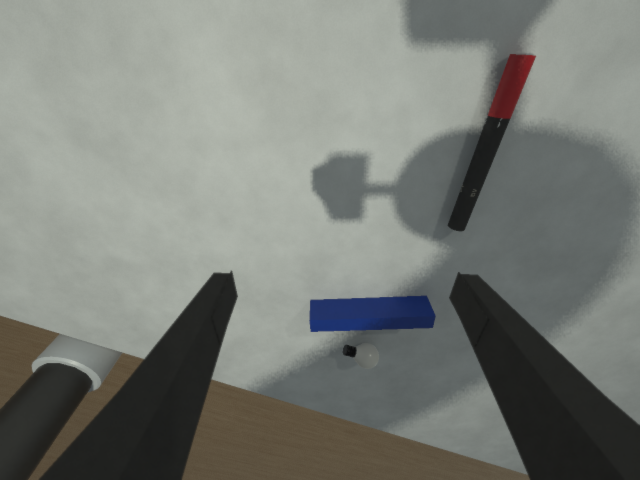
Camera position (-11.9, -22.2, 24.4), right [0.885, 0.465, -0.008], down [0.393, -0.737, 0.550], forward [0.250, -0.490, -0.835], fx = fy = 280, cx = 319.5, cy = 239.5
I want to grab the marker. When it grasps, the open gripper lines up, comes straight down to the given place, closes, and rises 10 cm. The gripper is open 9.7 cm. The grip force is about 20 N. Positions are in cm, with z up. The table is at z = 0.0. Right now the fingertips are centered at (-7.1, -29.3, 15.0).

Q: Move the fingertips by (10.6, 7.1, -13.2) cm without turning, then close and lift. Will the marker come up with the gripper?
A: No.

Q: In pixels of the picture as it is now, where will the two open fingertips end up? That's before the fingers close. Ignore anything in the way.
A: (431, 161) and (551, 161)

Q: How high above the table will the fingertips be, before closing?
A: 1.8 cm

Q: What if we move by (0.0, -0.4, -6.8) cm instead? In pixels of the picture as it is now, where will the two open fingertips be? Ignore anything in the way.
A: (260, 218) and (408, 218)

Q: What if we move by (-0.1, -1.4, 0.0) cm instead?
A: (223, 302) and (429, 304)
